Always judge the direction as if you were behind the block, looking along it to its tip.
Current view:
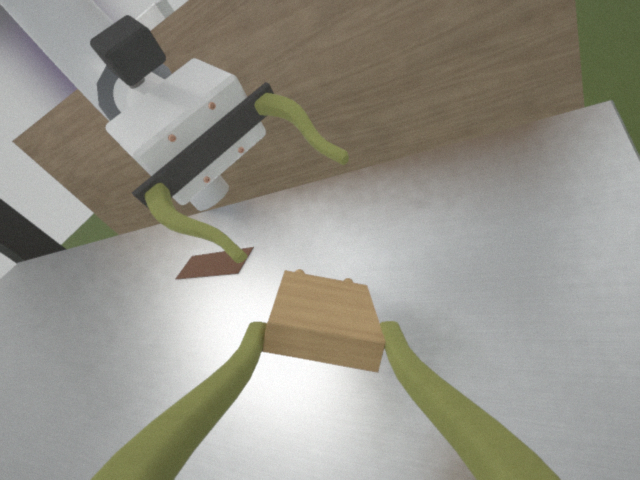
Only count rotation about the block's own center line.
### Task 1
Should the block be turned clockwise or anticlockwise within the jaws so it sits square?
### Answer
anticlockwise

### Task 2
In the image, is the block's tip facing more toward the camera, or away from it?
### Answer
away
